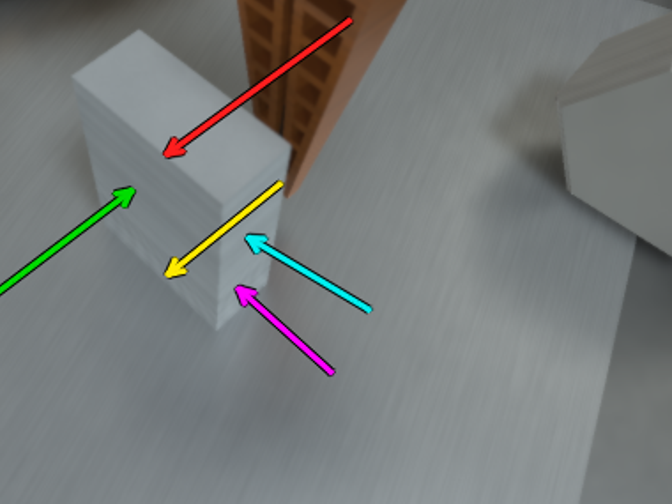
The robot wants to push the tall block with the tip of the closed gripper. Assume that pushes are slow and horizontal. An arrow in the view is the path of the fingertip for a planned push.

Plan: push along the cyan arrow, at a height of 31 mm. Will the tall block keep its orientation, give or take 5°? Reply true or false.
true
